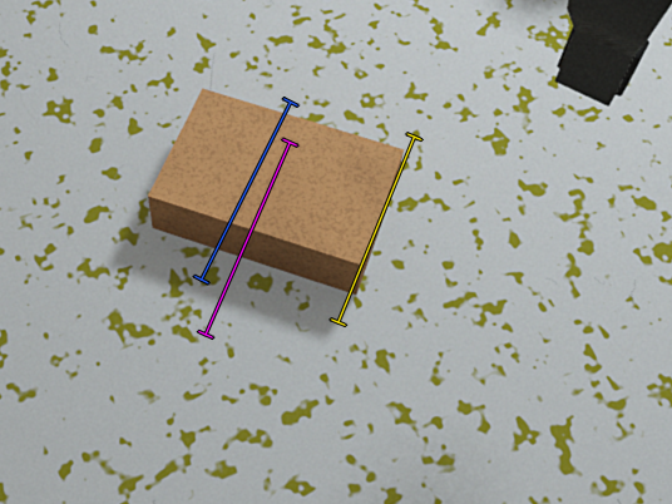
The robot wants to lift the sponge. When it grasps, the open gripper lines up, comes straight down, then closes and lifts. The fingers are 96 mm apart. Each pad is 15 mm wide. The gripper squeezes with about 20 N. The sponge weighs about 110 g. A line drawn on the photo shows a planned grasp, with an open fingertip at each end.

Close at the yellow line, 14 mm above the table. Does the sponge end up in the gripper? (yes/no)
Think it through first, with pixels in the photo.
Open fingertips: (338, 322) and (414, 136)
Way in: clear.
The fingers overlap it by 11 mm from their tips.
Width at the pads: 58 mm
Once gripped, the pads press on it head-on.
Weight: about 110 g
Center of mass: (277, 189), 43 mm horizontally from the middle of where it's gripped
The pads can hold that.
Answer: yes
